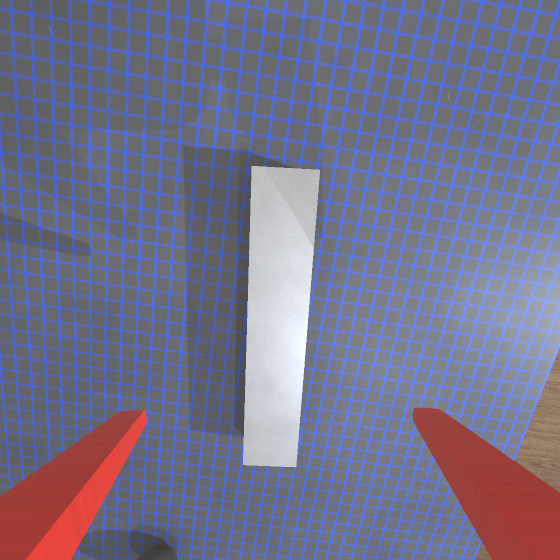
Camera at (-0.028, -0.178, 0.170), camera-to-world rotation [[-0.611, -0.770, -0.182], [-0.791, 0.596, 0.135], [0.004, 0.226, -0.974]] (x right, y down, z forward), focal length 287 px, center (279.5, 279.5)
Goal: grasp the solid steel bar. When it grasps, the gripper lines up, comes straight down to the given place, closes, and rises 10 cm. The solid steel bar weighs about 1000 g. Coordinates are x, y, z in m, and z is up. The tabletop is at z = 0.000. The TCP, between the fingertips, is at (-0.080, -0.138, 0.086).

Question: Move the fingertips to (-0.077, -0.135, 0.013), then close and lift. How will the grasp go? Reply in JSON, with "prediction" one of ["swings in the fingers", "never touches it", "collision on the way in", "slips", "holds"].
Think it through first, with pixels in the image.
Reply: Open fingertips: (195, 329) and (348, 328)
Their height above the table: 0.013 m
Way in: clear.
The fingers overlap it by 0.009 m from their tips.
Width at the pads: 0.033 m
Once gripped, the pads press on it head-on.
Weight: about 1000 g
Center of mass: (276, 327), 0.000 m horizontally from the middle of where it's gripped
The pads can hold that.
Answer: {"prediction": "holds"}

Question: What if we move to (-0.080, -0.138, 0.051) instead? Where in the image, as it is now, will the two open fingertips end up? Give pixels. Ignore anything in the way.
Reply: (181, 362) and (377, 360)

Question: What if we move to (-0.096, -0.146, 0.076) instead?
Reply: (202, 415) and (439, 413)

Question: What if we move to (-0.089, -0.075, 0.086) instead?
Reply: (38, 522) and (280, 520)
